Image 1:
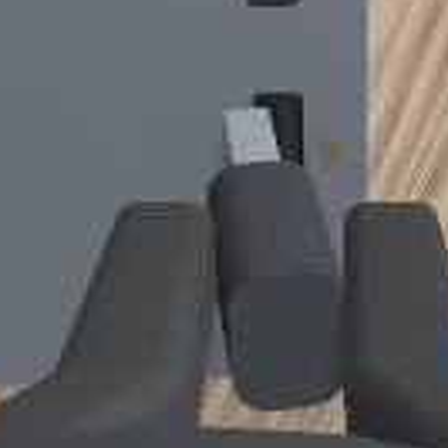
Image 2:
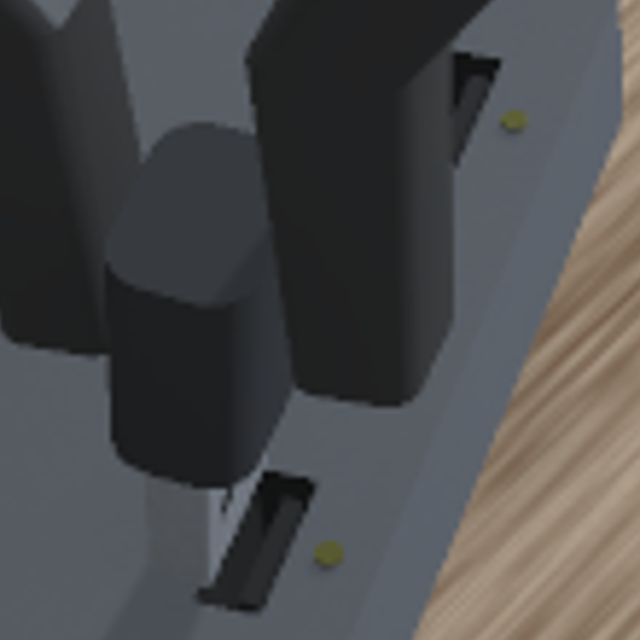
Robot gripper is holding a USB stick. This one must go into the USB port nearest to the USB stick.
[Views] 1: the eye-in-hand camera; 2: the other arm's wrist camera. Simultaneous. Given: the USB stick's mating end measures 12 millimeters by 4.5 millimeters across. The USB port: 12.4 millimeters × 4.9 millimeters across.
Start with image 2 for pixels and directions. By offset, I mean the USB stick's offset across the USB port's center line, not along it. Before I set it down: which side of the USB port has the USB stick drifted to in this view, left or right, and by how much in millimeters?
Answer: Left, 3.0 millimeters
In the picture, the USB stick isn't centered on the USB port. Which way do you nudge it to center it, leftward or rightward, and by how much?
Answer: Rightward, 3.0 mm
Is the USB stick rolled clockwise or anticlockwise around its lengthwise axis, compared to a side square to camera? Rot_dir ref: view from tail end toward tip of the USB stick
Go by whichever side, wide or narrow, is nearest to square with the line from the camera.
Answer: clockwise
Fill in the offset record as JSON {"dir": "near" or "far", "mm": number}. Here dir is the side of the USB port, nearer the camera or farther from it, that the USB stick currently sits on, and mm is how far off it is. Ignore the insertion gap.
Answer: {"dir": "far", "mm": 1.2}
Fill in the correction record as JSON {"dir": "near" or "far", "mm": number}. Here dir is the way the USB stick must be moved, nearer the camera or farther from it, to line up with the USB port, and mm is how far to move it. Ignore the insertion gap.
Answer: {"dir": "near", "mm": 1.2}
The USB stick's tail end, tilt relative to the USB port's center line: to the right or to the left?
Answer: right
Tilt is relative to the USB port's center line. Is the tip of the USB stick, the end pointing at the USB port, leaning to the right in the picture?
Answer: No
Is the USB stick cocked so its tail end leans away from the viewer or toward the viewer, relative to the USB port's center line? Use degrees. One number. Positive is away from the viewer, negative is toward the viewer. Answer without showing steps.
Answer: -2
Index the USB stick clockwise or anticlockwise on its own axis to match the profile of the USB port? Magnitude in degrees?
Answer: 0 degrees
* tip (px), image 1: (247, 161)
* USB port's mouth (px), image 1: (279, 147)
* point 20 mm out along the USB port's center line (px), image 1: (283, 260)
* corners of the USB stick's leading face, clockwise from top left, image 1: (221, 109), (267, 106), (272, 209), (229, 213)
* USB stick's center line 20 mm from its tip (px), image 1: (273, 273)
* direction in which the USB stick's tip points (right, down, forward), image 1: [-0.22, -0.63, 0.75]
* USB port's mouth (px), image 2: (257, 540)
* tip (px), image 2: (208, 516)
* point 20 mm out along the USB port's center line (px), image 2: (224, 346)
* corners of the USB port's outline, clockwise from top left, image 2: (254, 466), (319, 480), (260, 616), (193, 601)
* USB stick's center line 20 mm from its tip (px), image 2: (207, 324)
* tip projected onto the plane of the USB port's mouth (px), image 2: (211, 534)
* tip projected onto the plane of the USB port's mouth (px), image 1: (247, 150)
